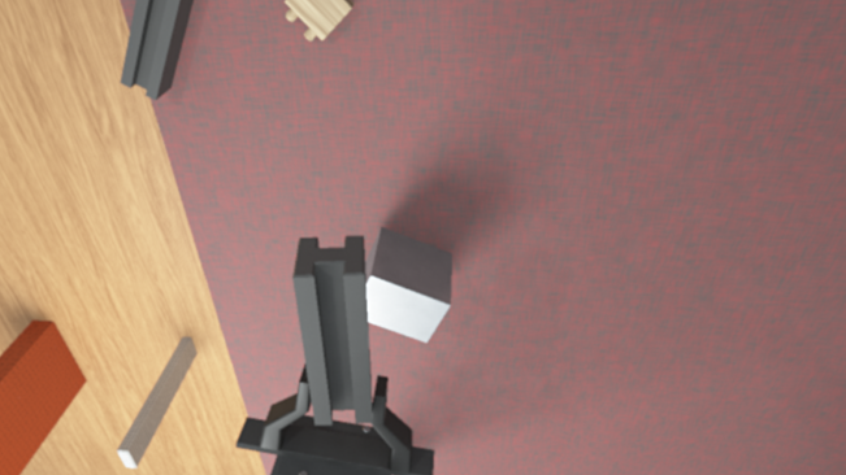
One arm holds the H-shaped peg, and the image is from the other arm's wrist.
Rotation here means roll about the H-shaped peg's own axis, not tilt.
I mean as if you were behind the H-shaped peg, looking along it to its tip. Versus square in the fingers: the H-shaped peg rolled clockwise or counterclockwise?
clockwise
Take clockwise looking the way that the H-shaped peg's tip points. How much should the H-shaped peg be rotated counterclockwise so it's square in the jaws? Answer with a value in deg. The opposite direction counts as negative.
9
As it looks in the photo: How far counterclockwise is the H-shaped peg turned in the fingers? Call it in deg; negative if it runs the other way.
9
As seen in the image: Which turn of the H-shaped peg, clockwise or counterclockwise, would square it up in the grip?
clockwise
